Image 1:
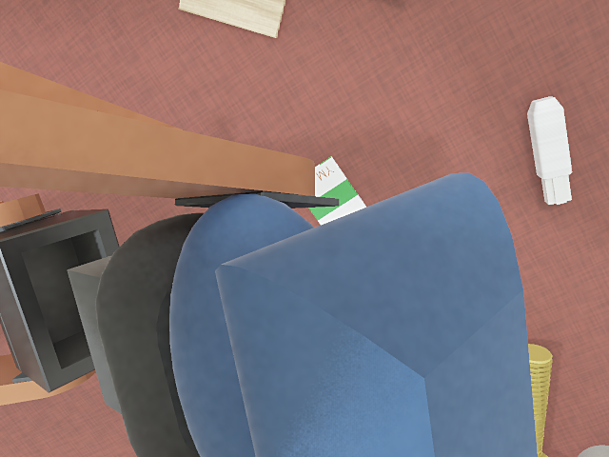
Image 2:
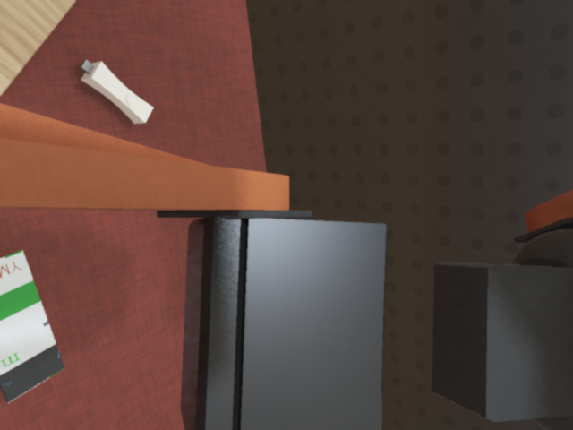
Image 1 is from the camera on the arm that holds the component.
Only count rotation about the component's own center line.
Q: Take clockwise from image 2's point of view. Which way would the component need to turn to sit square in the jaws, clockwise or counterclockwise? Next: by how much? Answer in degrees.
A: Counterclockwise, 16°

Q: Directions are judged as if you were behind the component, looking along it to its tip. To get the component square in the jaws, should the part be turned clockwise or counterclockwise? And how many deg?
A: Clockwise, 16°

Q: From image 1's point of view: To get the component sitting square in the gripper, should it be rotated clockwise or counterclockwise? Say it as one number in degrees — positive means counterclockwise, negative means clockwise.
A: -16

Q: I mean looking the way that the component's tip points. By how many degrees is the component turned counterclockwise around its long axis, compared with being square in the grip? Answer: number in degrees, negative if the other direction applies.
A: 16

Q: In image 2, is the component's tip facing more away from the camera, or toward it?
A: Toward
